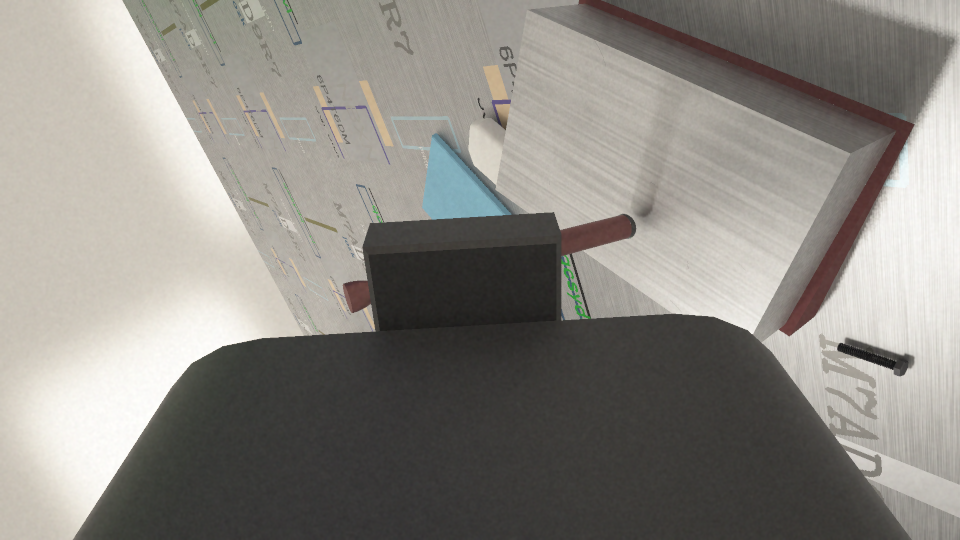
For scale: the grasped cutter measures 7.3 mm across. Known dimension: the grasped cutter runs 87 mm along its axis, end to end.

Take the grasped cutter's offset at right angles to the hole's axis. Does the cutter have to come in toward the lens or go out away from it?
out

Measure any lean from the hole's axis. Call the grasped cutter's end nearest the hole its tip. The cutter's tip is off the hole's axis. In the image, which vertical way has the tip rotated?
Down

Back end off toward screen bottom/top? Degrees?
Toward screen top, 7°

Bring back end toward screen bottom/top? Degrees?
Toward screen bottom, 7°

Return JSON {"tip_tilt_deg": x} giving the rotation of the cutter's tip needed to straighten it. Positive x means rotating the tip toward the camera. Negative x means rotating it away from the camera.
{"tip_tilt_deg": -7}

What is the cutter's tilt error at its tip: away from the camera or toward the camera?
The tip is off by 7° toward the camera.

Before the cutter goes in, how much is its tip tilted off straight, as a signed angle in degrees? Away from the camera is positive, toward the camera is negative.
-7°
